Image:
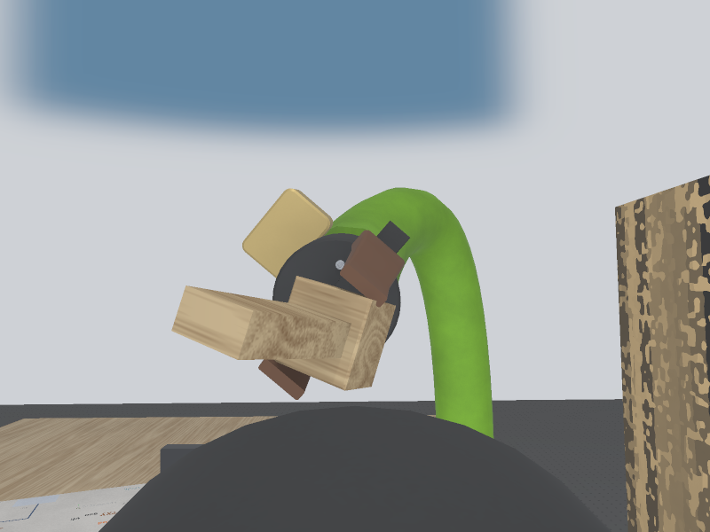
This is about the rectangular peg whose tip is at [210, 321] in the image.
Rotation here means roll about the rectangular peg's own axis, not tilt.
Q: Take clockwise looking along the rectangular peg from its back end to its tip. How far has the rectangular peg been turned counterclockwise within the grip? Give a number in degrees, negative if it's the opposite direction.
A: -25
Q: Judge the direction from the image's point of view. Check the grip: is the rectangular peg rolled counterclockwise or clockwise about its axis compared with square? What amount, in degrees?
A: Counterclockwise, 25°
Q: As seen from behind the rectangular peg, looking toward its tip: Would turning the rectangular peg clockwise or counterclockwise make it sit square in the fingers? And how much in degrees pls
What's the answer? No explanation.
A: Counterclockwise, 25°
